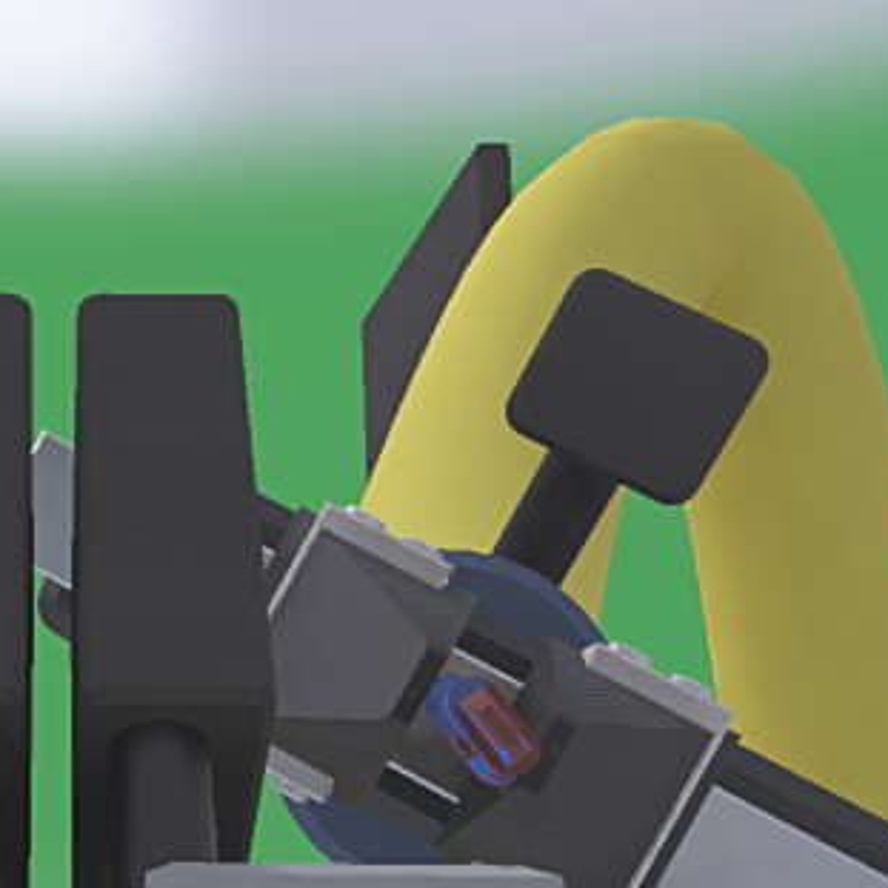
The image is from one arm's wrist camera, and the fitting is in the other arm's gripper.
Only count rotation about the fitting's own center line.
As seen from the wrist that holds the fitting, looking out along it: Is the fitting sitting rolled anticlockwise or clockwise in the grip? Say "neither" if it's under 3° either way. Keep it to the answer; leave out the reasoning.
anticlockwise
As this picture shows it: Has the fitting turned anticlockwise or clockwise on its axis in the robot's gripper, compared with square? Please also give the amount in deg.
24° clockwise
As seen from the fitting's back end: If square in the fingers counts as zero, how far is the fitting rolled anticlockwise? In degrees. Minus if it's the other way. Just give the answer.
24
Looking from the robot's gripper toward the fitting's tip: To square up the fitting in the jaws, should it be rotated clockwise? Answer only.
yes
